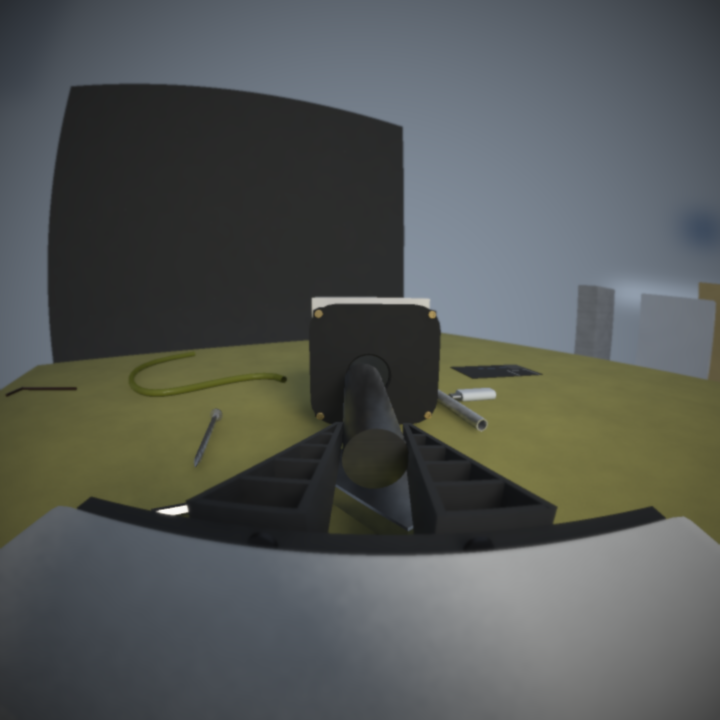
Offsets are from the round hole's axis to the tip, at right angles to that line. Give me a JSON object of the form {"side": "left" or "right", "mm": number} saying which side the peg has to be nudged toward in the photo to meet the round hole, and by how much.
{"side": "right", "mm": 3.4}

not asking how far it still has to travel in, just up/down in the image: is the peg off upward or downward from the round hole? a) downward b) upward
a

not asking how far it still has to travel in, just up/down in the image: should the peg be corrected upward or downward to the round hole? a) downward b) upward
b
